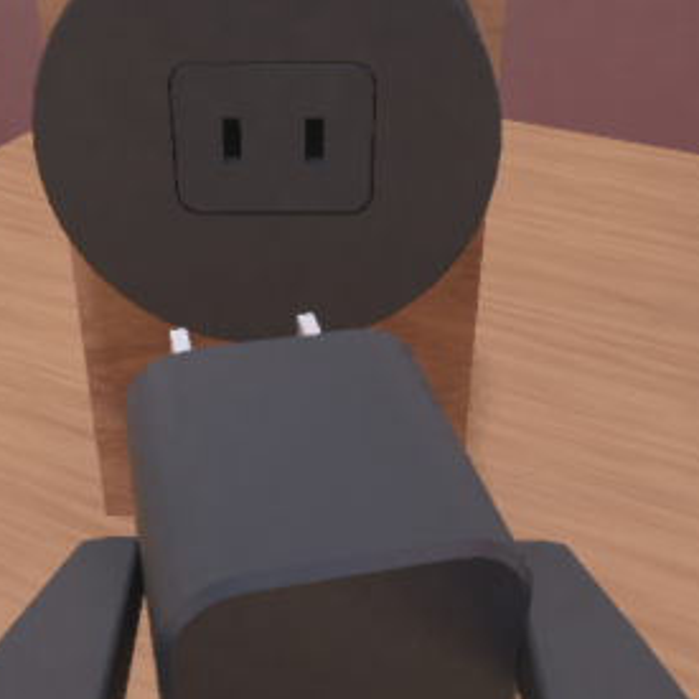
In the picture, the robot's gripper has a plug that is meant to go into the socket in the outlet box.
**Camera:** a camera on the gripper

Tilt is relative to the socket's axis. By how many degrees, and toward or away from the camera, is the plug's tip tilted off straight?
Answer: 2 degrees, away from the camera.
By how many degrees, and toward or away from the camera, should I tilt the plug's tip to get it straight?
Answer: 2 degrees, toward the camera.
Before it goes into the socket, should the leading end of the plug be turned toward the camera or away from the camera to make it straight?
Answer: toward
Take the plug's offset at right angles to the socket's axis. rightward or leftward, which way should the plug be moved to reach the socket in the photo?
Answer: rightward
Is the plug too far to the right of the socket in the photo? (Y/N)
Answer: N
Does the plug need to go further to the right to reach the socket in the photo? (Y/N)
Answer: Y
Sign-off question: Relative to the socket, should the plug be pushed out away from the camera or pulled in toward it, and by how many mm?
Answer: Out away from the camera, 6 mm
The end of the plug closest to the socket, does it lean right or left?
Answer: It leans left.
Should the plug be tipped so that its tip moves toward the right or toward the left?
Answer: Its tip should move toward the right.
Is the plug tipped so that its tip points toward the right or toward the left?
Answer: Its tip points toward the left.
